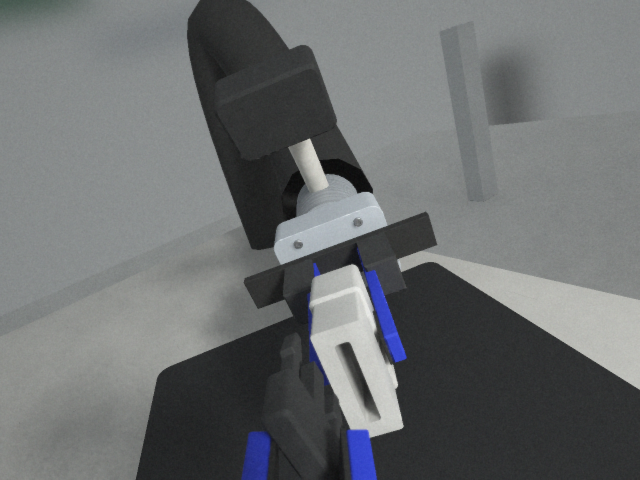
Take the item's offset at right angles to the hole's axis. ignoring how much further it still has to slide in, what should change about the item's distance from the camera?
make it farther

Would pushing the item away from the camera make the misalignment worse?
No

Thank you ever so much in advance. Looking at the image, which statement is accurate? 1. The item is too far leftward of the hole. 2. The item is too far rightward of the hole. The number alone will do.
1

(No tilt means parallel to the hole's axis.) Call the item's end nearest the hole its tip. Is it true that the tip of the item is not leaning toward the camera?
No

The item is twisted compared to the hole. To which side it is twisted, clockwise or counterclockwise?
Counterclockwise

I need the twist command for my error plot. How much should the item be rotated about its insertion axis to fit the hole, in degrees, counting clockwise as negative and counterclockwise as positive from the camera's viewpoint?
-6°

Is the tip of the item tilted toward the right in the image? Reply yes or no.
no

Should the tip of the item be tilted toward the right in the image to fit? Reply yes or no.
yes
